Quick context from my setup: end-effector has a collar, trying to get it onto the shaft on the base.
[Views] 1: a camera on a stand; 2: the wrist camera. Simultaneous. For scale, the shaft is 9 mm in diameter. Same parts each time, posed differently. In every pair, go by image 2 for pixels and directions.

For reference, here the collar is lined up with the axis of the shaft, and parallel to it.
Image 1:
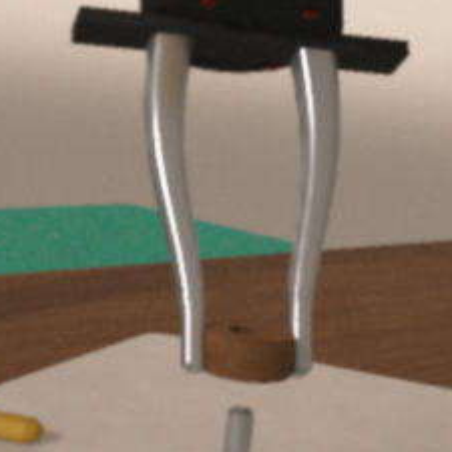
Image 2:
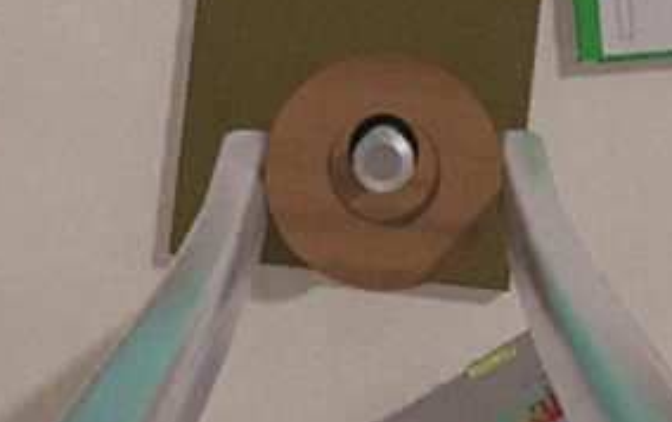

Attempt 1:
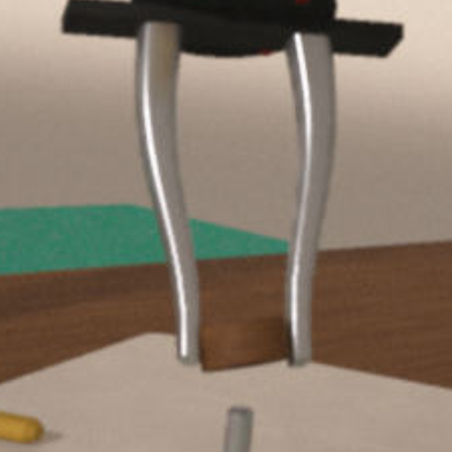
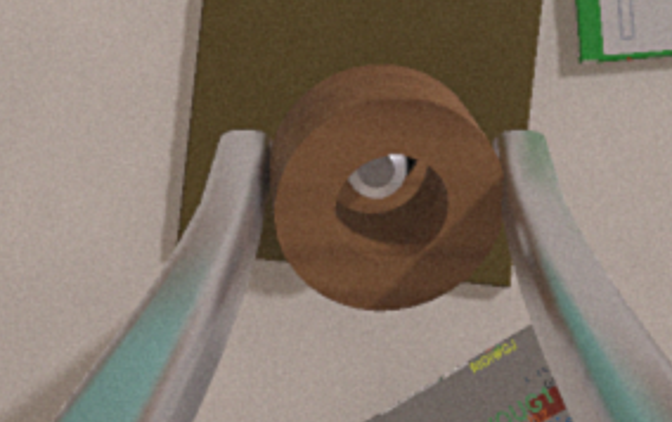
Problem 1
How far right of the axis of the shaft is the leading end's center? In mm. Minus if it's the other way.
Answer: 0.4
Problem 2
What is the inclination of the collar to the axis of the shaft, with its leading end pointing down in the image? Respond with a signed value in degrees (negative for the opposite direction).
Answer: -18.9
